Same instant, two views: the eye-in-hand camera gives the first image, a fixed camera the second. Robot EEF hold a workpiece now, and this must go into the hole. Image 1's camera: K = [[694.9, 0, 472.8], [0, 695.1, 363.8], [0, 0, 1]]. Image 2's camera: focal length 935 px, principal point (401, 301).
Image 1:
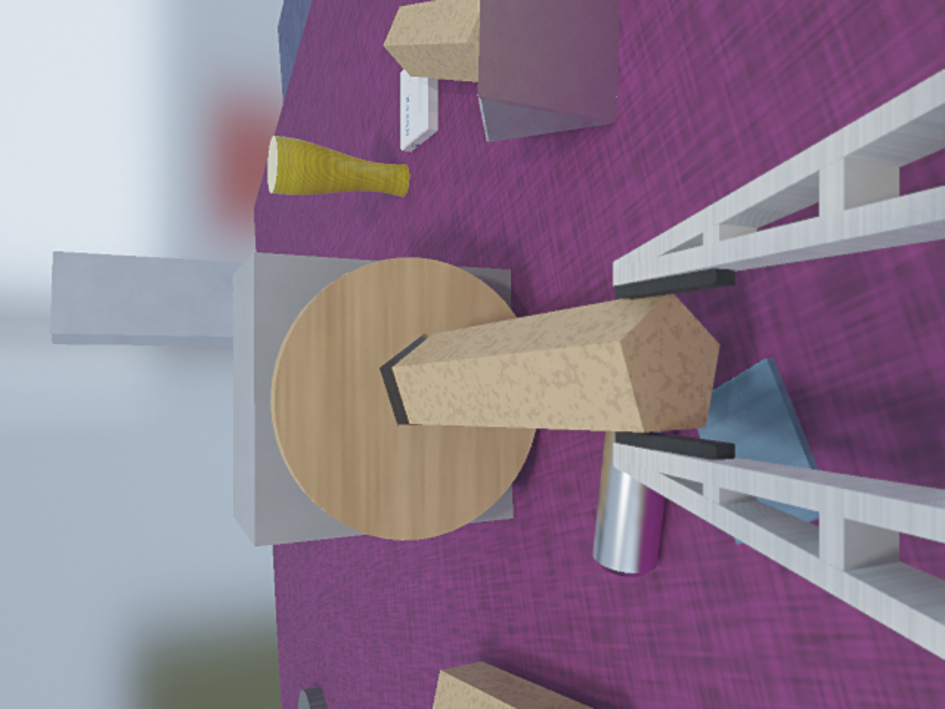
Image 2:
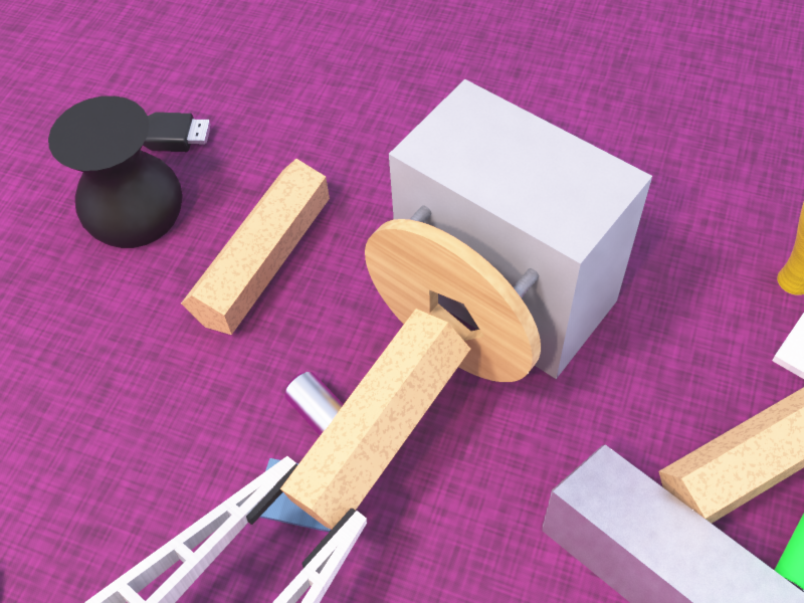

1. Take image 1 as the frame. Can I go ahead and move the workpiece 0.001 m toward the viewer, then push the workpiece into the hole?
No. That move goes the wrong way. Swing the workpiece's rear end 2.5 deg toward the bottom of the picture and 7.2 deg toward the viewer, pivoting on its tip. Shift the workpiece 0.001 m away from the viewer. Then slide it straight in.
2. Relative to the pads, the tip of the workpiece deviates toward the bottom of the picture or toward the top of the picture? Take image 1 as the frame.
down
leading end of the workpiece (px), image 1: (434, 382)
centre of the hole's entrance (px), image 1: (425, 383)
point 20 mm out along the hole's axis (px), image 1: (454, 384)
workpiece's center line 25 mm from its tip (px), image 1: (484, 379)
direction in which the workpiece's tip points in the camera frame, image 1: [-0.55, 0.06, 0.84]
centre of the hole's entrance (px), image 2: (453, 317)
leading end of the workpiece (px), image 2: (441, 331)
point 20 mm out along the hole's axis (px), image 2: (422, 352)
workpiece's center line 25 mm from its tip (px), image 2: (404, 381)
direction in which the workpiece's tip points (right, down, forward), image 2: [0.58, -0.76, 0.31]
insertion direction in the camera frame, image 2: [0.62, -0.68, 0.40]
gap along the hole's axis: 0.008 m
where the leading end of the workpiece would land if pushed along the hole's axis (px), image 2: (454, 316)
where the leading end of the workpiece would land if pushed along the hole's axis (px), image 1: (423, 382)
